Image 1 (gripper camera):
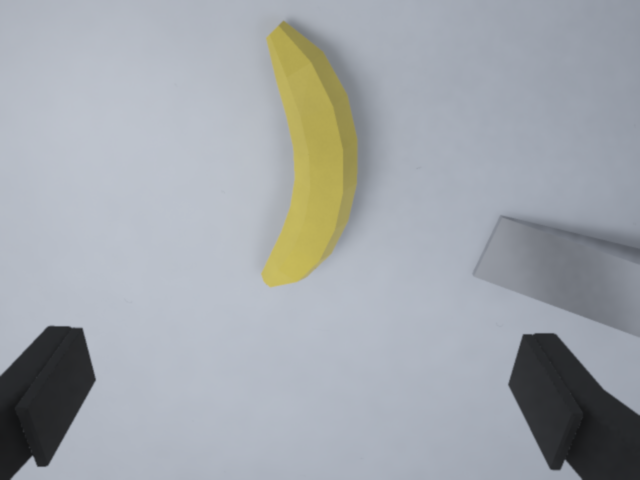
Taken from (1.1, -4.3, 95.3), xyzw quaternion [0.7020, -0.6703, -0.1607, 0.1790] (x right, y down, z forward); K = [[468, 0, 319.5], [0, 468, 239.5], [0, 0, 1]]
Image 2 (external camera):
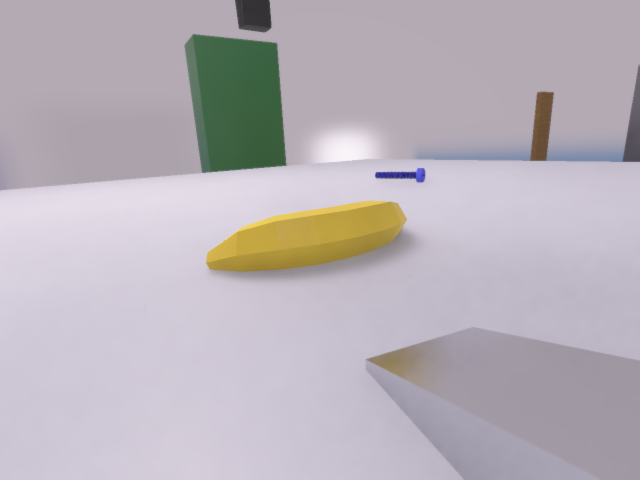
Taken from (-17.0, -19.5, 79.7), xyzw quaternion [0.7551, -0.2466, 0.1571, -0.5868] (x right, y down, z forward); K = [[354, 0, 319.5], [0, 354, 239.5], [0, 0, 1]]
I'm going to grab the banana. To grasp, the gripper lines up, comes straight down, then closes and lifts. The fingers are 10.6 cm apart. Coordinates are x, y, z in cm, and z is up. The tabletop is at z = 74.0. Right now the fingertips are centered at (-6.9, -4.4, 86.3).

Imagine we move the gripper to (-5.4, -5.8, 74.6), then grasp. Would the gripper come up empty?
No

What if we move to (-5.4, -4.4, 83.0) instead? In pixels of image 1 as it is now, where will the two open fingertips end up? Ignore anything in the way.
(128, 237) and (484, 244)

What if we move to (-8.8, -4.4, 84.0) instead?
(132, 351) and (472, 356)

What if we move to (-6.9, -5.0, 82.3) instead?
(160, 269) and (484, 275)

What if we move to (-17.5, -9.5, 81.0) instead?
(293, 456) and (522, 457)

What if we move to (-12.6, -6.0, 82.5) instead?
(200, 402) and (479, 405)

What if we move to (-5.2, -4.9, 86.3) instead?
(95, 295) and (549, 303)

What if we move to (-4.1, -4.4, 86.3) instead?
(67, 253) and (544, 262)
